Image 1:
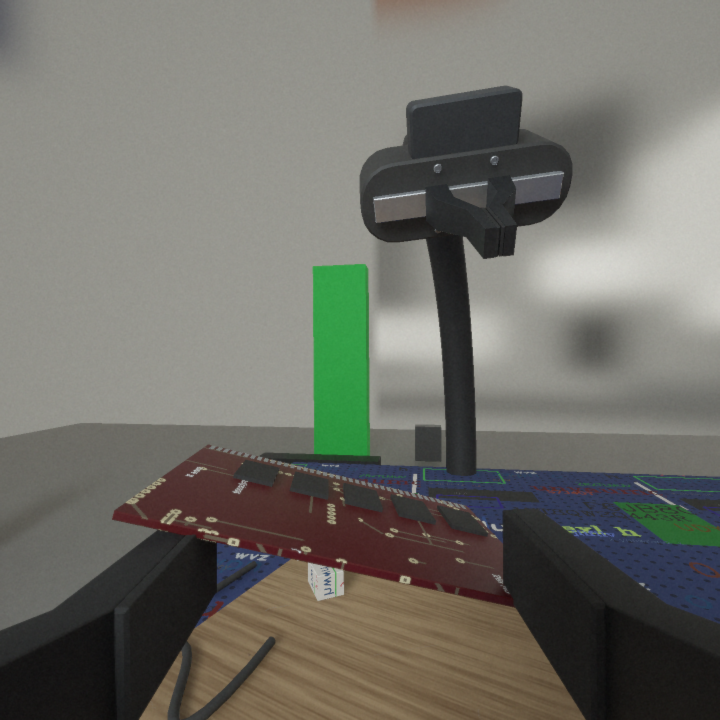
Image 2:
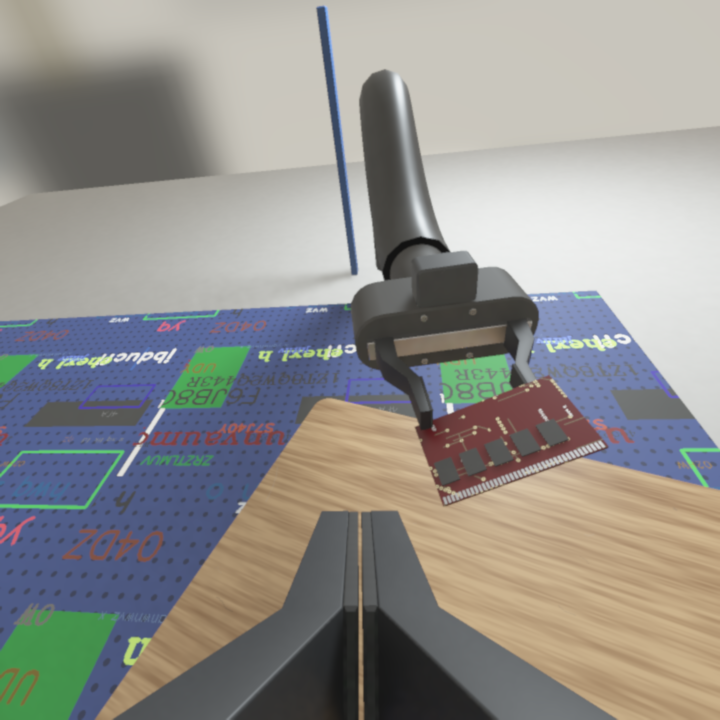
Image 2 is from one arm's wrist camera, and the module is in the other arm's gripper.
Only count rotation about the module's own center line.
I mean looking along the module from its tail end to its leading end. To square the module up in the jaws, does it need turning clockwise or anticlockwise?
Anticlockwise
